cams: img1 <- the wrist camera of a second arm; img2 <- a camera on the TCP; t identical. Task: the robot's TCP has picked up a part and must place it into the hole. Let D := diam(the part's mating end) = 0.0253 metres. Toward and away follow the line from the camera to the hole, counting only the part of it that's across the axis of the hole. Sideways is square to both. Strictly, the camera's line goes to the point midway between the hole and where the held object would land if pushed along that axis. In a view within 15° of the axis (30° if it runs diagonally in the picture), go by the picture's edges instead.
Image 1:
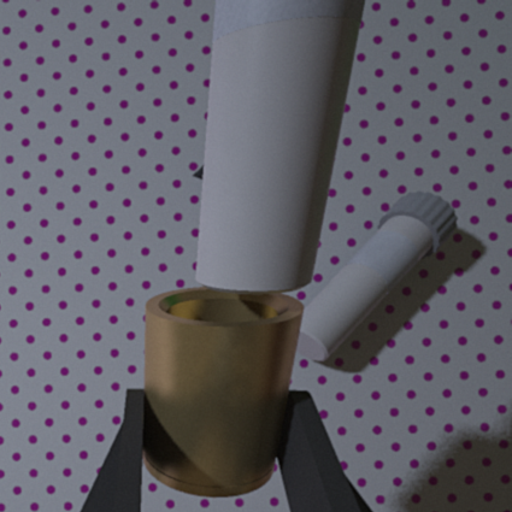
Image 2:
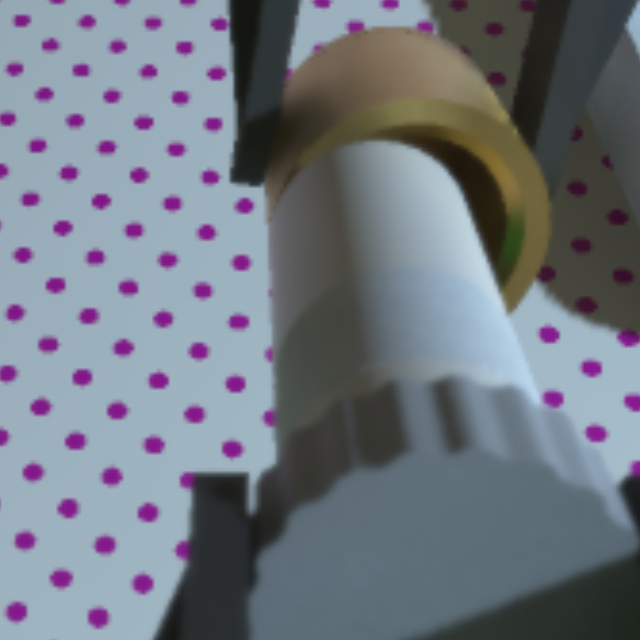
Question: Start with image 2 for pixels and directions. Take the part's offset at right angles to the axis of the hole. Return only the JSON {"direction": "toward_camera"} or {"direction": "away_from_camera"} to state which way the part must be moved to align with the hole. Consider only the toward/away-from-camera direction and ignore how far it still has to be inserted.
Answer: {"direction": "away_from_camera"}
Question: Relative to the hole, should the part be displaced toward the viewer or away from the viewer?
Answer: Away from the viewer
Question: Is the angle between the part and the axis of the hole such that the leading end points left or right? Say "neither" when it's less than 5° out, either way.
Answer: neither
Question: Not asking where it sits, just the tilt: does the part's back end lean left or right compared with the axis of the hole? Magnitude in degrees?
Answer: Left, 1°
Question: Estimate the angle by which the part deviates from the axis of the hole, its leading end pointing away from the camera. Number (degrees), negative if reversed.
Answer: -1
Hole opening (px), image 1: (221, 303)
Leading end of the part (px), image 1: (251, 283)
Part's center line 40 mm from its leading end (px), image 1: (279, 67)
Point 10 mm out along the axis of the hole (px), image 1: (225, 260)
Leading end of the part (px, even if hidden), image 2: (366, 235)
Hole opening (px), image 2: (407, 237)
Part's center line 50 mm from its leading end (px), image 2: (399, 403)
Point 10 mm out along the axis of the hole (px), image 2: (415, 263)
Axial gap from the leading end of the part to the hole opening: 4.9 mm
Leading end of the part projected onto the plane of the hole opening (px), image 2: (363, 223)
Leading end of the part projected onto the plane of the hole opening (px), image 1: (248, 304)
